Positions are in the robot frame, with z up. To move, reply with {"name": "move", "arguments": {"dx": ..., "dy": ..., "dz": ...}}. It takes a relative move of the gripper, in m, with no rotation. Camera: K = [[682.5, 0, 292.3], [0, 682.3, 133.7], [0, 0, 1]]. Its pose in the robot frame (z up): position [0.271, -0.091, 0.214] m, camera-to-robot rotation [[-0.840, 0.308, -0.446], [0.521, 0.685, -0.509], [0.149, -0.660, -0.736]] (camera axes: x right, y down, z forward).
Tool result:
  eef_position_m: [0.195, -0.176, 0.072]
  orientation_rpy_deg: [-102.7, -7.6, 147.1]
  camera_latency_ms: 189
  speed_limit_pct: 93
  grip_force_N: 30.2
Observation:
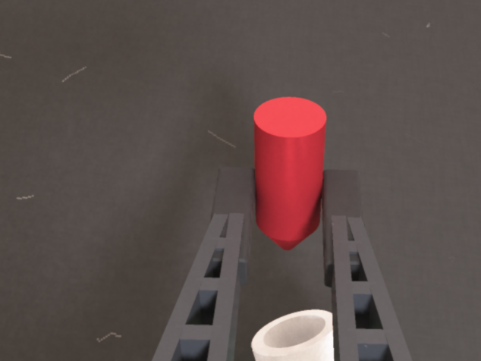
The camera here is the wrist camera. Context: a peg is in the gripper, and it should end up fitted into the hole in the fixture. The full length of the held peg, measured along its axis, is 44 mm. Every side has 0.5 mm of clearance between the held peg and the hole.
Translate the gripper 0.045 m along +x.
{"name": "move", "arguments": {"dx": 0.045, "dy": 0.000, "dz": 0.000}}

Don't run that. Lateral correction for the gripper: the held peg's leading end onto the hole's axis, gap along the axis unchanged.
{"name": "move", "arguments": {"dx": 0.005, "dy": -0.001, "dz": -0.001}}
